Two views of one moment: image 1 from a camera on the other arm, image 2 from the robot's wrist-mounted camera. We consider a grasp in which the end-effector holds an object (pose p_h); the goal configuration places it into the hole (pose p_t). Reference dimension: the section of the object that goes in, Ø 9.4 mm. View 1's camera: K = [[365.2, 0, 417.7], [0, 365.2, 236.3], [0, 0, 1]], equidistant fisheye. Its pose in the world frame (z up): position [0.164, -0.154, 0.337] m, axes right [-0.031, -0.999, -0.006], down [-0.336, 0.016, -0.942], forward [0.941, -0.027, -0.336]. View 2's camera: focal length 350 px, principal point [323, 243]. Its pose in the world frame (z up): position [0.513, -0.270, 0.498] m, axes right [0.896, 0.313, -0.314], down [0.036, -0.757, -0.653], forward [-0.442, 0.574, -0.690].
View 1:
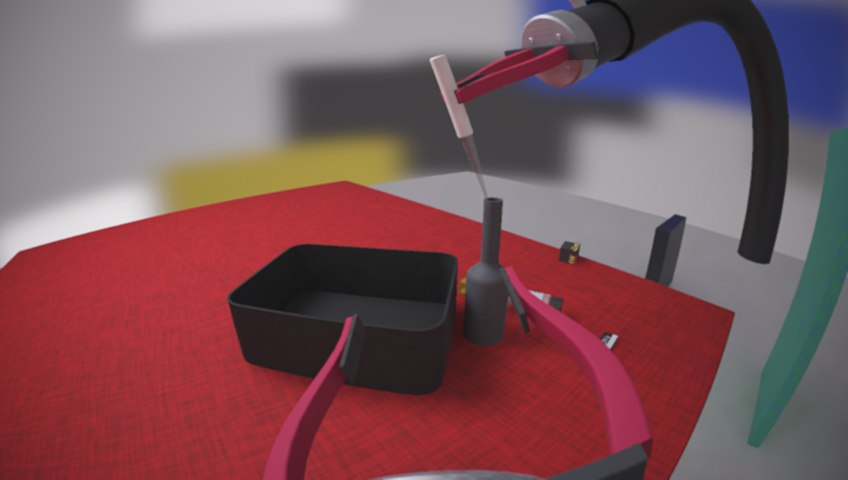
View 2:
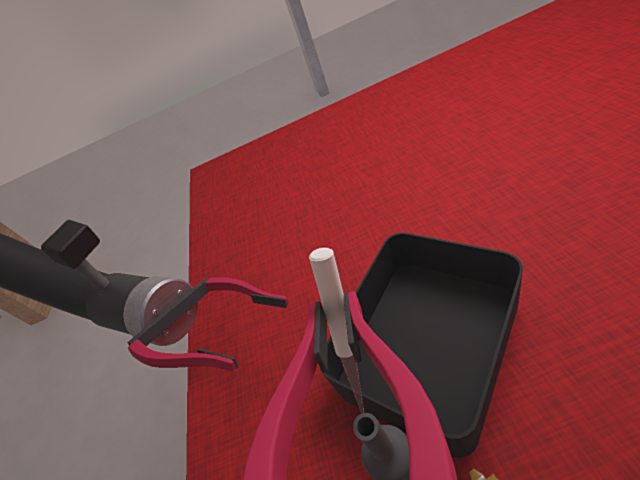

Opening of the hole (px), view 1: [493, 199]
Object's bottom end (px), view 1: [486, 197]
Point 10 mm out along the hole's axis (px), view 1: [494, 187]
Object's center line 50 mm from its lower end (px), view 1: [467, 138]
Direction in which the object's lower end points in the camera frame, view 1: [0.35, 0.86, 0.37]
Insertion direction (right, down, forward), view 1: [0.01, 0.94, 0.34]
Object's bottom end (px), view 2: [362, 413]
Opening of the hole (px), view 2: [365, 426]
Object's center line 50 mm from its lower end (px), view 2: [347, 353]
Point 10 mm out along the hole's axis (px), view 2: [361, 421]
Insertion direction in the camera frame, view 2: [0.31, 0.65, 0.69]
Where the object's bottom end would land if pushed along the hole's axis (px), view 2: [363, 414]
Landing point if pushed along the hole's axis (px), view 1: [486, 200]
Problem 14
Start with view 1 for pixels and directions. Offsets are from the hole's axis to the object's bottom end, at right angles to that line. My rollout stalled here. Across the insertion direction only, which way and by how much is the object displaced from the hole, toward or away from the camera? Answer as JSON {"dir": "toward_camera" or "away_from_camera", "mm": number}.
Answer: {"dir": "toward_camera", "mm": 4.3}
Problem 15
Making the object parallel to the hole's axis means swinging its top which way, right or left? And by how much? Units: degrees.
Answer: Right, 19 degrees
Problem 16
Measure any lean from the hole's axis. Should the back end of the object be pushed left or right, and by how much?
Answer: Right, 19°
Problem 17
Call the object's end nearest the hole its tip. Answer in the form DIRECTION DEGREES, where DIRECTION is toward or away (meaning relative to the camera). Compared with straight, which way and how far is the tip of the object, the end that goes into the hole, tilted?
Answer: away 7
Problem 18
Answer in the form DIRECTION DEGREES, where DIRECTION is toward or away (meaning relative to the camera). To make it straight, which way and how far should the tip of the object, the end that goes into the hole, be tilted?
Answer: toward 7
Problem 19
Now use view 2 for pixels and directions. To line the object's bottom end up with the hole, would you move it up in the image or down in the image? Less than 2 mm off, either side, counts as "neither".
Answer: Down
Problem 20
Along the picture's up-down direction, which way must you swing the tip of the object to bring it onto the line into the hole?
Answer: Upward
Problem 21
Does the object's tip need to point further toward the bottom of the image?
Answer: No
